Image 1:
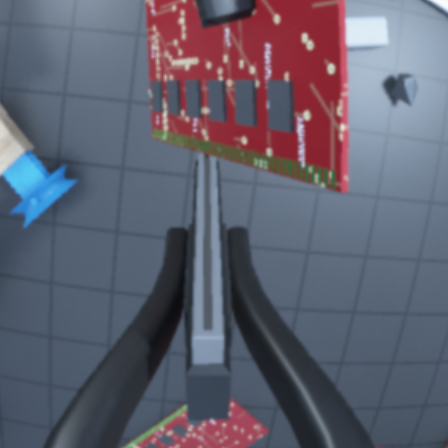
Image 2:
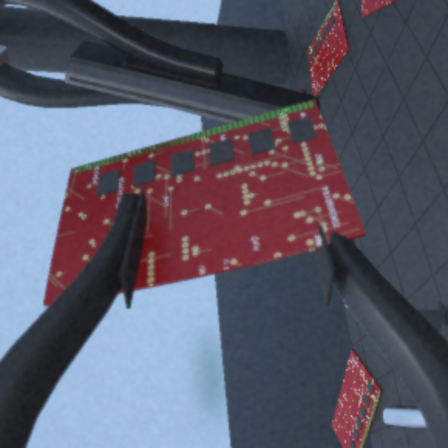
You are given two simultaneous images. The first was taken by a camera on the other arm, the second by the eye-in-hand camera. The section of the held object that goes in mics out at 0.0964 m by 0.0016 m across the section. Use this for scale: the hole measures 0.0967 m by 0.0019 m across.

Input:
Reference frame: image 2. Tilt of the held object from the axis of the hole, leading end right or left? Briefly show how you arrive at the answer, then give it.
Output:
Leading end at [187, 136]
50 mm back along its center line: [191, 243]
If it were straight, that would be at [152, 240]
The difference has a component of 37.1 px right
At about 3.42 px/mm, that's 37.1 / 3.42 = 10.8 mm
Its tail end leans asin(10.8 / 50) = 12° that way, so its leading end points left
So: left
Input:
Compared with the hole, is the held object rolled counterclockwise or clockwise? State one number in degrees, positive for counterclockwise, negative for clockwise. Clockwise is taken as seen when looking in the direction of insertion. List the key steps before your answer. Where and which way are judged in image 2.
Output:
Across its leading end, its midline runs from [77, 167] to [308, 102]
Matched to the hole, that would run from [63, 123] to [305, 148]
So it's rolled about 27° counterclockwise
So: 27
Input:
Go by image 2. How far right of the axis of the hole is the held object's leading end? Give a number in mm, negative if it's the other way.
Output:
4.4
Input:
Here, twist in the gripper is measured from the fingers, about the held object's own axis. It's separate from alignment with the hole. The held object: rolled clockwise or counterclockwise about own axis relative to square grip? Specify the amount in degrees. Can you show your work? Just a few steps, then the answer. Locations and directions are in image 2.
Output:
Across its leading end, its midline runs from [77, 167] to [308, 102]
Square in the fingers, that would run from [66, 144] to [309, 129]
So it's rolled about 15° counterclockwise
So: 15 deg counterclockwise
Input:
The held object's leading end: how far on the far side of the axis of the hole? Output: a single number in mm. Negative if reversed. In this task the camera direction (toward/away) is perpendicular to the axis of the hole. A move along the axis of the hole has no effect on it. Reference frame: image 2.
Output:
3.0
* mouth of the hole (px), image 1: [207, 207]
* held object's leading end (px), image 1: [220, 157]
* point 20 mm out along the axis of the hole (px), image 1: [206, 137]
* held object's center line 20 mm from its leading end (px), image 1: [217, 81]
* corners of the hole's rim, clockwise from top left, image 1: [204, 144], [209, 144], [212, 322], [202, 322]
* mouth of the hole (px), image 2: [185, 106]
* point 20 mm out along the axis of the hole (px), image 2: [173, 138]
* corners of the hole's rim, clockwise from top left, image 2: [74, 77], [303, 133], [301, 137], [74, 81]
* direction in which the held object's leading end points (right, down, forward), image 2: [-0.07, -0.62, 0.78]
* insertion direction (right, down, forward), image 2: [0.16, -0.62, 0.77]
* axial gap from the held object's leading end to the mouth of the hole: 12.9 mm
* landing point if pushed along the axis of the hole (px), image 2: [194, 116]
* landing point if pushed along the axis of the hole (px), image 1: [220, 200]
